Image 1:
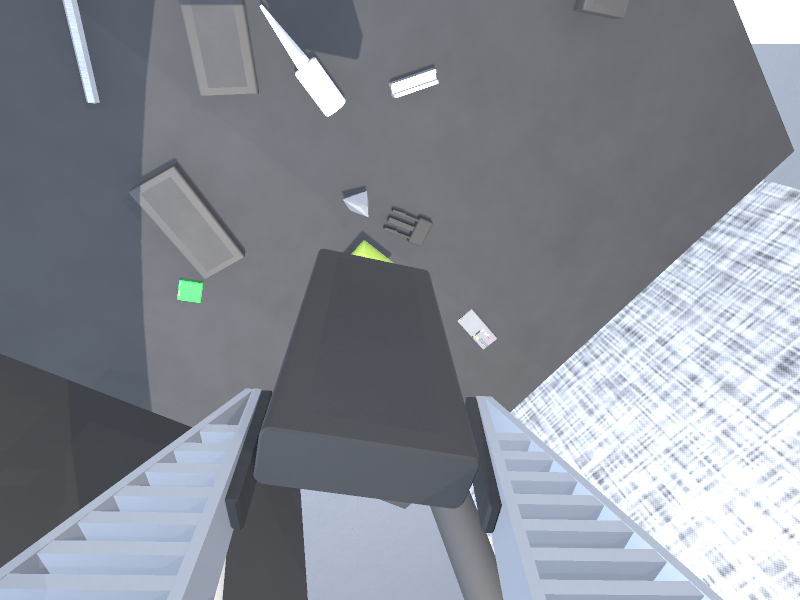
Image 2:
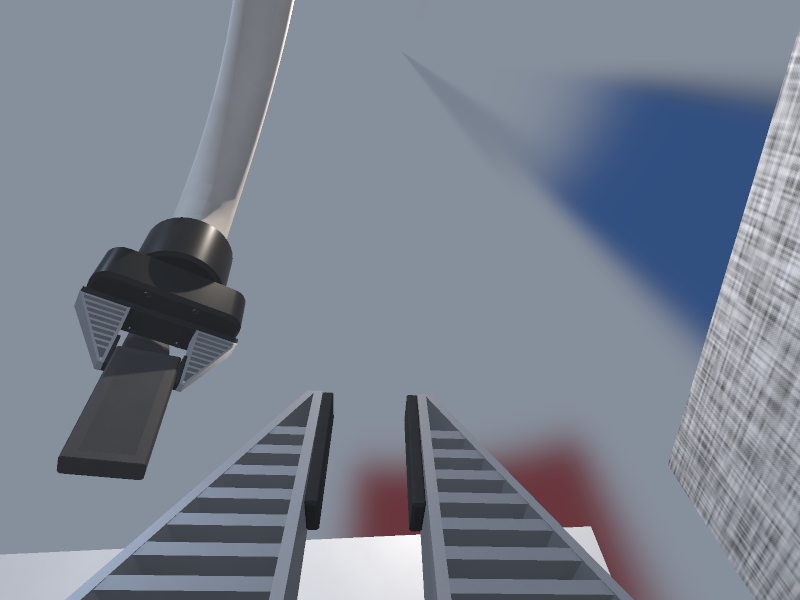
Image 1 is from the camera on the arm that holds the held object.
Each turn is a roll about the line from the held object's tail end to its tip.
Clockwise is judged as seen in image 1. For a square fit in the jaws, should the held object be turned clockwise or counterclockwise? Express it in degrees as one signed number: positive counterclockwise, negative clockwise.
10.2
